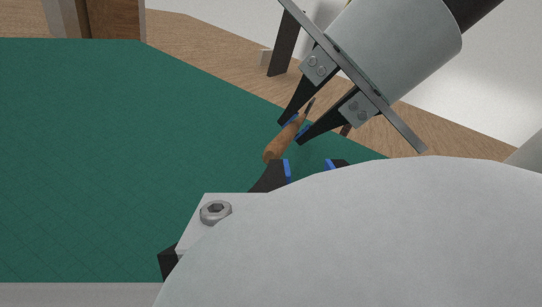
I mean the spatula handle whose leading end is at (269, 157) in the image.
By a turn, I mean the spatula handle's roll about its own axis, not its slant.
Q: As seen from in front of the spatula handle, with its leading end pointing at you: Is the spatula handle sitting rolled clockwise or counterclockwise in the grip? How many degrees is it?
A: counterclockwise, 20 deg
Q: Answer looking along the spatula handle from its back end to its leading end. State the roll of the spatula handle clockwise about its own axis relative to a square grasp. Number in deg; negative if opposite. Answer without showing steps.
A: 20
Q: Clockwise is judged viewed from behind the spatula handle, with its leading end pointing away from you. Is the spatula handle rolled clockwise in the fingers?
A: yes
